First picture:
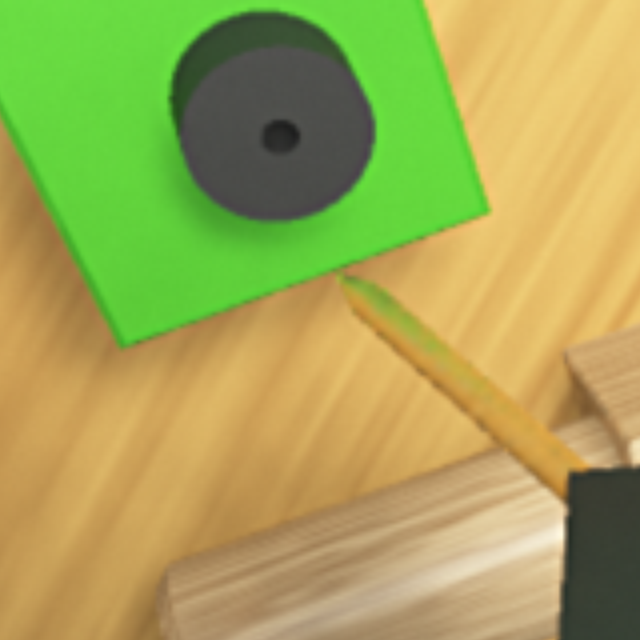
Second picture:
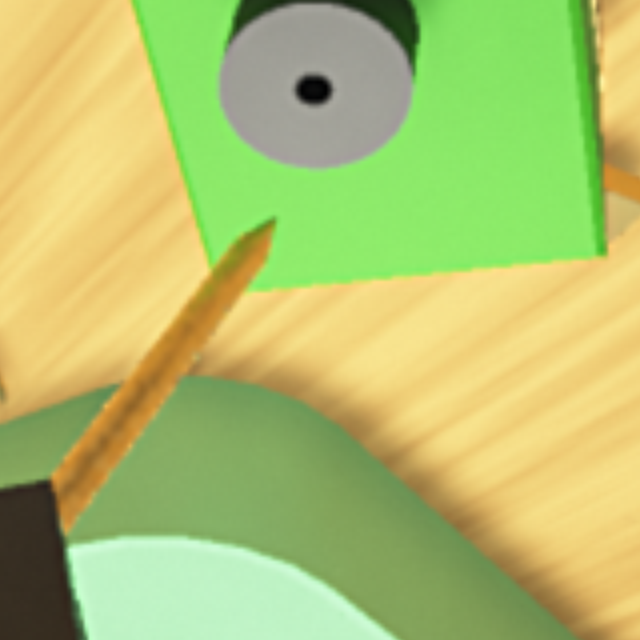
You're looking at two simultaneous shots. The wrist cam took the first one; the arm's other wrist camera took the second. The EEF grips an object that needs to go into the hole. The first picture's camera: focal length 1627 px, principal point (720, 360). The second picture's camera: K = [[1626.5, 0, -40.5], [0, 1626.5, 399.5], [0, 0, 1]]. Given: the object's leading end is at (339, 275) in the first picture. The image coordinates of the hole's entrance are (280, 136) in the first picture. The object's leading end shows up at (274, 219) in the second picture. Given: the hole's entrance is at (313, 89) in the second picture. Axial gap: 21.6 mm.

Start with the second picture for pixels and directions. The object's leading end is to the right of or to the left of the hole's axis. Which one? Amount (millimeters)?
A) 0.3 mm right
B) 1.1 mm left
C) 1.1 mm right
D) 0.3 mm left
B
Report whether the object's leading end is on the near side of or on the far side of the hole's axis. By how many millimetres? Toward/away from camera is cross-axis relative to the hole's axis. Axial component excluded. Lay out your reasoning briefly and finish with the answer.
The second picture: tip at (274, 219), hole at (313, 89)
The first picture: tip at (339, 275), hole at (280, 136)
Let g be the gap along the axis, d the offset away from the second picture's camera, and s the offset to the right in the second picture
s ≈ -1.1 mm
In the second picture it looks 9.9 mm out along the axis: 0.54 g + 0.84 d + 0.01 s = 9.9
In the first picture it looks 11.3 mm out along the axis: 0.43 g - 0.85 d - 0.31 s = 11.3
Solving: g = 21.5 mm, d = -2.0 mm
Answer: 2.0 mm to the near side
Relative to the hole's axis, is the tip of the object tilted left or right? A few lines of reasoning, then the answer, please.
Tip at (274, 219)
30 mm back along its center line: (86, 468)
If it were straight, that would be at (218, 501)
The difference has a component of 136.9 px left
At about 15.68 px/mm, that's 136.9 / 15.68 = 8.7 mm
Its rear end leans asin(8.7 / 30) = 17° that way, so its tip points right
Answer: right
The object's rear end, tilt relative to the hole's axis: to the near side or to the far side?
far side
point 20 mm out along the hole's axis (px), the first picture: (322, 243)
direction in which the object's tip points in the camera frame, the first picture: [-0.62, -0.45, 0.64]
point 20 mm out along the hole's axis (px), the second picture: (287, 229)
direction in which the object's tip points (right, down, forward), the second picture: [0.52, -0.61, 0.60]
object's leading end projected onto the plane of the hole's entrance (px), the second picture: (305, 68)
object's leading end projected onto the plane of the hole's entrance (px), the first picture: (292, 157)
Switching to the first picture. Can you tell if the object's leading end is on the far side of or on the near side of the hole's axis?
far side
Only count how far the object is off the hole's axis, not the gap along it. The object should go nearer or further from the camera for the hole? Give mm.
Nearer, 2.2 mm.
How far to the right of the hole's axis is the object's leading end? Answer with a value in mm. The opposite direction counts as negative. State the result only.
+0.3
